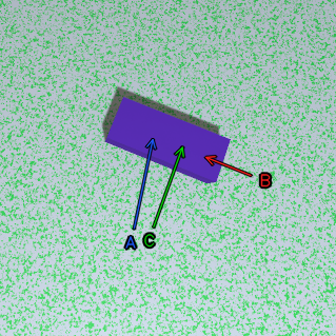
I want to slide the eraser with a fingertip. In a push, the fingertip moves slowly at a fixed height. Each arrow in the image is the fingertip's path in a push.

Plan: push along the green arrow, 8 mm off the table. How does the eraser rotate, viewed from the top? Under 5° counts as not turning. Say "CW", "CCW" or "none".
CCW

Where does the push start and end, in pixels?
From [153, 227] to [182, 147]
